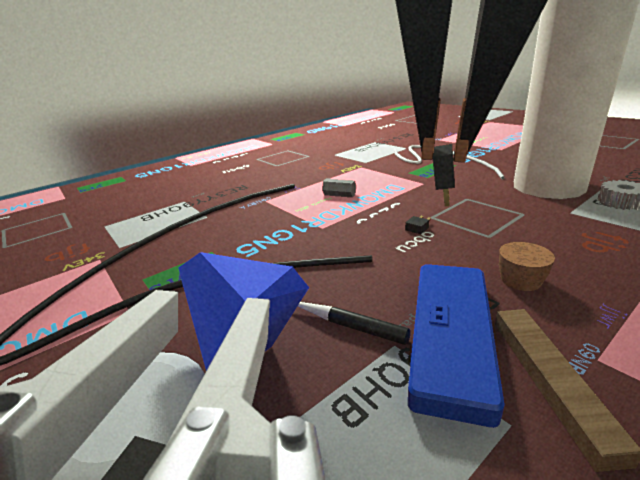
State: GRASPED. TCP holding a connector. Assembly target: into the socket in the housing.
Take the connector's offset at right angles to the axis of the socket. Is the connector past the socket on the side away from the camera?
No
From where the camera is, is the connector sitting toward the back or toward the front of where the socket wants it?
front
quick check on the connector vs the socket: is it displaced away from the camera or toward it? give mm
toward the camera, 4.5 mm
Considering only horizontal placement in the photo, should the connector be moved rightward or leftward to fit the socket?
It should be moved rightward.
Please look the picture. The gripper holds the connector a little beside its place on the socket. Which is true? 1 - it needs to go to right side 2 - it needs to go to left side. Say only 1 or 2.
1
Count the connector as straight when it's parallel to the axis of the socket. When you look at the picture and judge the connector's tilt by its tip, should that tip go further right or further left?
The tip should go further left.
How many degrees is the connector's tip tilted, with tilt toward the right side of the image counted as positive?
9°
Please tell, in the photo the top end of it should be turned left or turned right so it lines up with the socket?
right
